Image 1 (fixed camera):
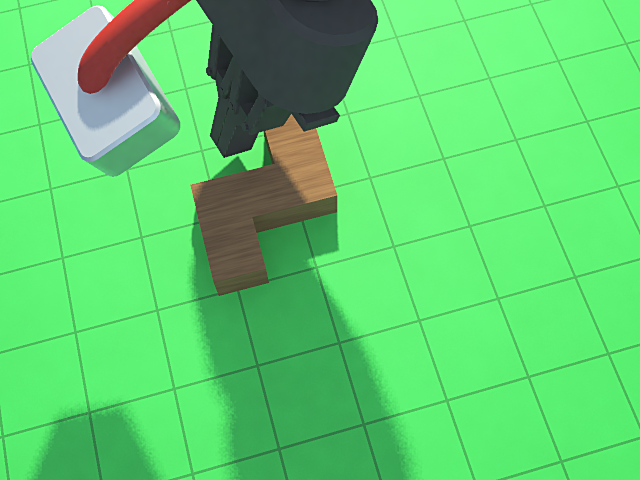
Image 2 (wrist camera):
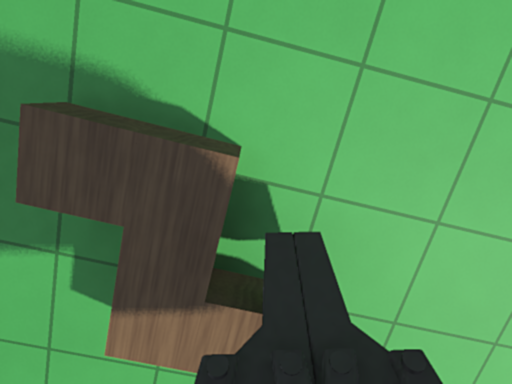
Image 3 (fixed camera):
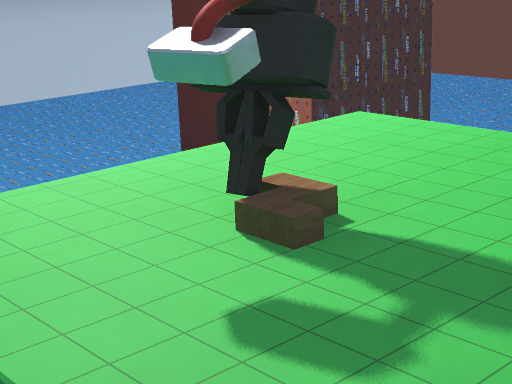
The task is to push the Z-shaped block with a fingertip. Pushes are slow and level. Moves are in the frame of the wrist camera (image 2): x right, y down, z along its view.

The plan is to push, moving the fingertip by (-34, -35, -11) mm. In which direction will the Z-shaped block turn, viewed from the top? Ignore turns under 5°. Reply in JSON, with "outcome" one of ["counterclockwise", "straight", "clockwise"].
{"outcome": "counterclockwise"}
